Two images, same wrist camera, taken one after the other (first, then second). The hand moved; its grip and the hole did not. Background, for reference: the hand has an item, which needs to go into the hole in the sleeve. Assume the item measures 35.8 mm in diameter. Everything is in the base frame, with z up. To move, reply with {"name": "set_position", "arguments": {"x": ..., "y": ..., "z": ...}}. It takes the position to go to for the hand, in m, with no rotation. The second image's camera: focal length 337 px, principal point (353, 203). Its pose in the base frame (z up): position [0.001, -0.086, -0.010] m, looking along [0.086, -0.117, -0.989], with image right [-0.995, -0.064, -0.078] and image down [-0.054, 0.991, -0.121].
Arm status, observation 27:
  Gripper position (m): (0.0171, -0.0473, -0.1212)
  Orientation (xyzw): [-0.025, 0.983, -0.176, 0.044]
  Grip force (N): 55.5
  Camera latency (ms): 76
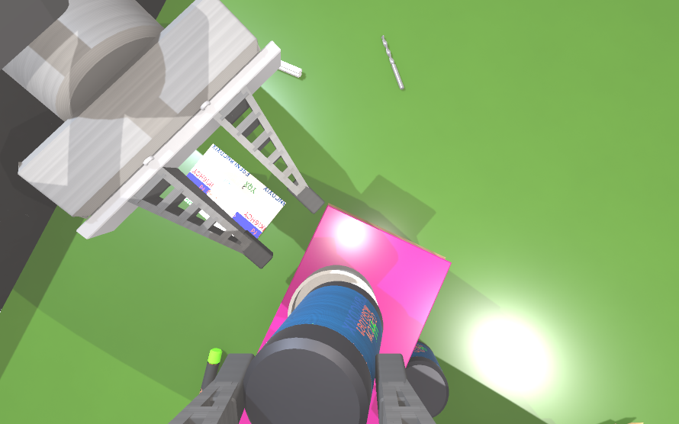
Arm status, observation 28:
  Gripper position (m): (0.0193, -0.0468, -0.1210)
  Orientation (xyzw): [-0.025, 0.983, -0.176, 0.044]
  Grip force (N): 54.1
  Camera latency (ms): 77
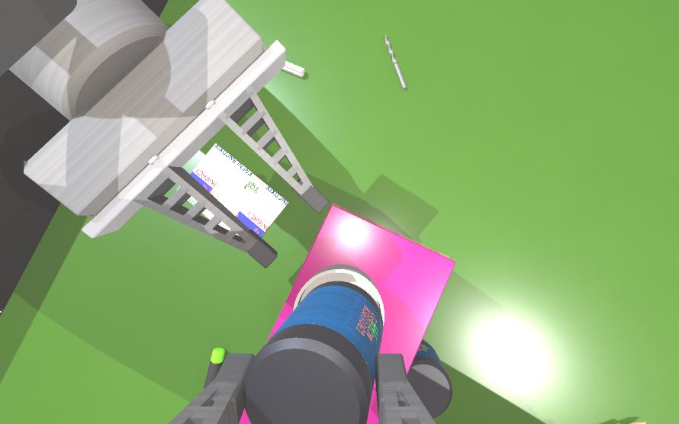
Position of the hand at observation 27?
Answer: (0.0171, -0.0473, -0.1212)

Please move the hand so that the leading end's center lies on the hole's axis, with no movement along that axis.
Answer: {"name": "set_position", "arguments": {"x": 0.0205, "y": -0.0477, "z": -0.1209}}
